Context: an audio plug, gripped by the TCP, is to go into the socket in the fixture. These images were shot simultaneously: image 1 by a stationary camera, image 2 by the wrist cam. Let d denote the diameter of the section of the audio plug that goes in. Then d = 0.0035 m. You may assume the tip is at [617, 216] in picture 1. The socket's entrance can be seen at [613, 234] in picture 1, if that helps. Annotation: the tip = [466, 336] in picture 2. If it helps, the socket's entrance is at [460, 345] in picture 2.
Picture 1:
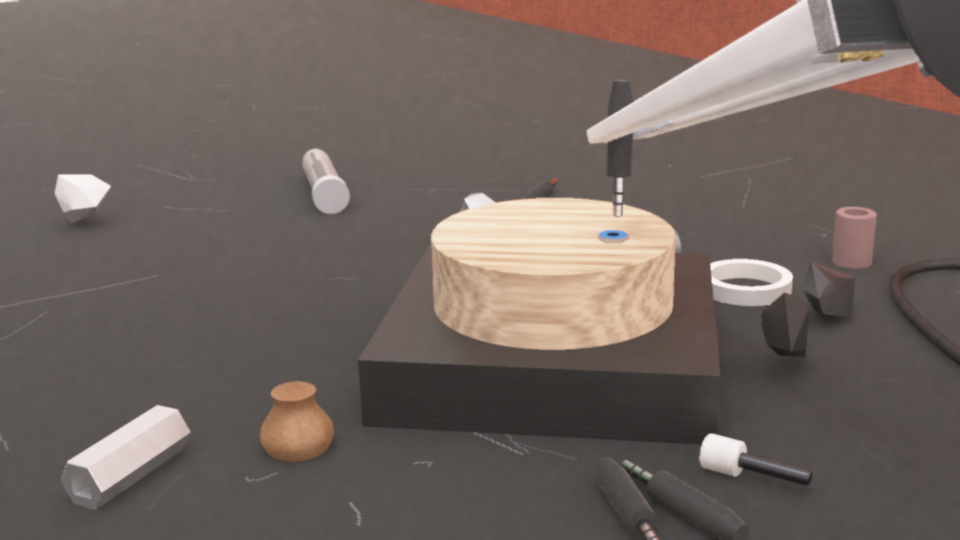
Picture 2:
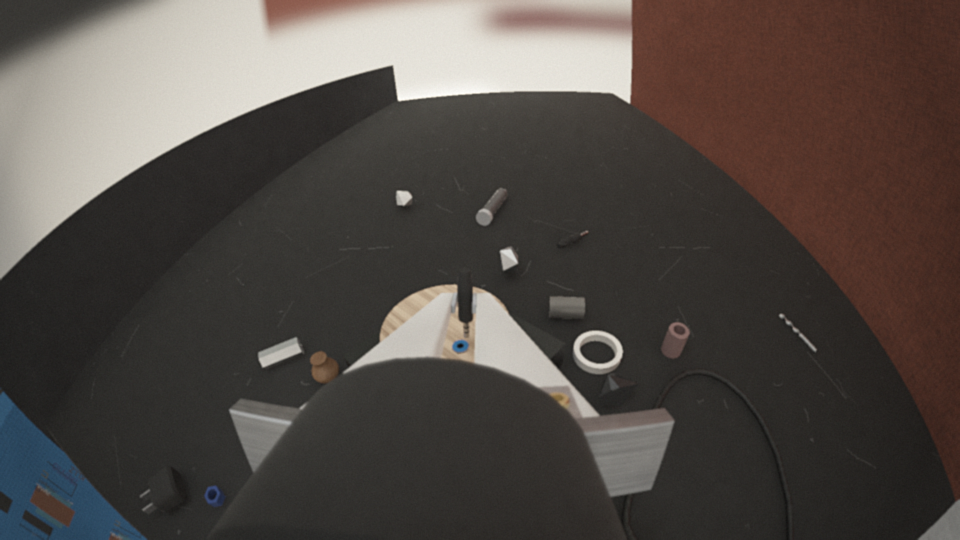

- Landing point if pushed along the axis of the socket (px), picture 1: [617, 230]
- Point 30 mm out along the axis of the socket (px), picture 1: [614, 146]
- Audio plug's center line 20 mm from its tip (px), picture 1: [619, 157]
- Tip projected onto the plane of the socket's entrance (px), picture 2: [467, 342]
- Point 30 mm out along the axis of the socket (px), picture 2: [453, 308]

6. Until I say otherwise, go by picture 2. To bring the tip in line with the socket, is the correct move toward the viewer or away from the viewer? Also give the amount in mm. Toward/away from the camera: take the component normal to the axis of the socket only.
1.9 mm toward

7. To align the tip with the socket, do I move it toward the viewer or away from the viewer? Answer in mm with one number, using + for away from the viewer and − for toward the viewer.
-1.9

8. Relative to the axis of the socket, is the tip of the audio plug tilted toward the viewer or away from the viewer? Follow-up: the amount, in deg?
3.0° toward
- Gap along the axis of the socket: 4.8 mm
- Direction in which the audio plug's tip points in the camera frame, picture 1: [0.00, 0.97, 0.25]
